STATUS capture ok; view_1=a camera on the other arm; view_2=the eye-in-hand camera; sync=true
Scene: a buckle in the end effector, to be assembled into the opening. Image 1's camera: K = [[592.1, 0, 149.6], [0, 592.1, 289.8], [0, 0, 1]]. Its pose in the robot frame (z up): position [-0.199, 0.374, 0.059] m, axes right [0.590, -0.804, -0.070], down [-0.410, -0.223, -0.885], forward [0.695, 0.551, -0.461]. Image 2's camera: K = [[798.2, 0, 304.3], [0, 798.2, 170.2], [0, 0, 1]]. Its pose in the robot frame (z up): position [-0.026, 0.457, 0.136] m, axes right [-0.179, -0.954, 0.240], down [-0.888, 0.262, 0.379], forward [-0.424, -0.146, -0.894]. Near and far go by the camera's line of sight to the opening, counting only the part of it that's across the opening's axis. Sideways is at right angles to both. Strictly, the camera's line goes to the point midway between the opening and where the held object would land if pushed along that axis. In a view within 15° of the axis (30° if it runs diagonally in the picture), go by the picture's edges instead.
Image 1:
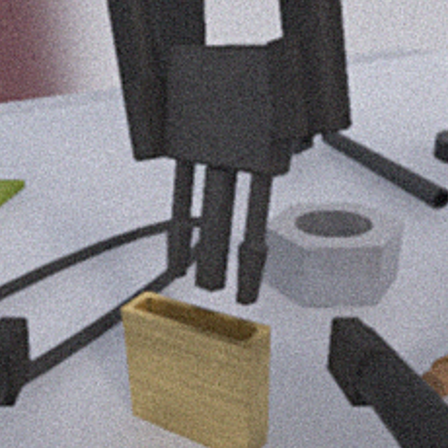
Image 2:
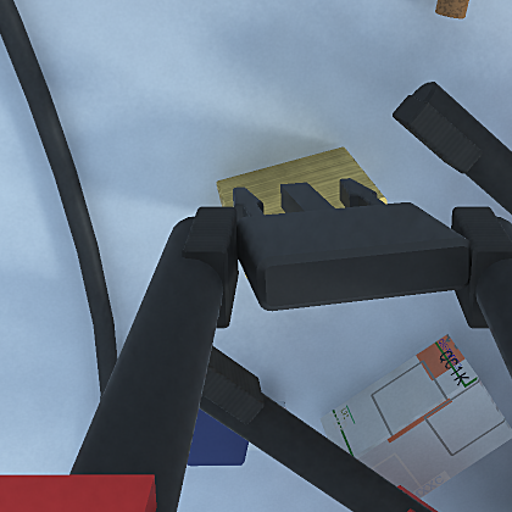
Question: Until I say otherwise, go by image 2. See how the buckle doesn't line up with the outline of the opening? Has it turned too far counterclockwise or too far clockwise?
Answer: clockwise
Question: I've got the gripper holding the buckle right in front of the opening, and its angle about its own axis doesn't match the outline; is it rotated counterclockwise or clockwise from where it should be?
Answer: It's rotated 11° clockwise from where it should be.
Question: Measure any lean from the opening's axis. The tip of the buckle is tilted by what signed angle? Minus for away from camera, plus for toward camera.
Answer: -11°
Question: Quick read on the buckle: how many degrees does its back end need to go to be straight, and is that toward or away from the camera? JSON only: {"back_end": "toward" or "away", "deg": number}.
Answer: {"back_end": "away", "deg": 11}
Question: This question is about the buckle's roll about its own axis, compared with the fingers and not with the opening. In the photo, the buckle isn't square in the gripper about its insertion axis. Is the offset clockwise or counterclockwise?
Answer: Counterclockwise
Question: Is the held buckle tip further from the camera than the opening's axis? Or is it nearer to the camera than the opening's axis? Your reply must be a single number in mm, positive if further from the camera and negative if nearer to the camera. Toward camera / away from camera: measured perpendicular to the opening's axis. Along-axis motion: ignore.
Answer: -12
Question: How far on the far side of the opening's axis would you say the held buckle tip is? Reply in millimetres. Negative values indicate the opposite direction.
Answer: -12
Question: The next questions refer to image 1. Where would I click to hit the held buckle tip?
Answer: (209, 288)
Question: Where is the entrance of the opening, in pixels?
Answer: (192, 317)
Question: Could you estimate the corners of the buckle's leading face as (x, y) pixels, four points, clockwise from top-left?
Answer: (165, 276), (179, 273), (258, 302), (244, 306)
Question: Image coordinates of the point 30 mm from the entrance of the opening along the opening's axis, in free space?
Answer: (187, 180)
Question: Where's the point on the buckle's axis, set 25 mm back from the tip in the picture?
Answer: (220, 178)
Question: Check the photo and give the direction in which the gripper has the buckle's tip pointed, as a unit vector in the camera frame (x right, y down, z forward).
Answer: [-0.06, 0.94, 0.32]
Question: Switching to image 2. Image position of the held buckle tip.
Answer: (293, 194)
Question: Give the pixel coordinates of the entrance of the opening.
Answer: (316, 238)
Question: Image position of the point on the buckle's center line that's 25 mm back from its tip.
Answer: (323, 226)
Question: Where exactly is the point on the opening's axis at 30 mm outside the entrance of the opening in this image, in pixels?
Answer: (360, 317)
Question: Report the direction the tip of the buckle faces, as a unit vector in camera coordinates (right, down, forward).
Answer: [-0.22, -0.19, 0.96]
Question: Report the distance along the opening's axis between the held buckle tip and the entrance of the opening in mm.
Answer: 1 mm
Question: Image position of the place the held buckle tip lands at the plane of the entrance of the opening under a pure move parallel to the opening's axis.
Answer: (292, 192)
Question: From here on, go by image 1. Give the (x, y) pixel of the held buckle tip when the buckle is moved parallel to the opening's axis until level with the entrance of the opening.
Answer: (209, 292)
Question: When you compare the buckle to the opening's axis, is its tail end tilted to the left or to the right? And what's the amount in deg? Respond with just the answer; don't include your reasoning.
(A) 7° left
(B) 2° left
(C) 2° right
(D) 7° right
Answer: D
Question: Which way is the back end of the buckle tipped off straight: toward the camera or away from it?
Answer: The back end is tipped away from the camera.
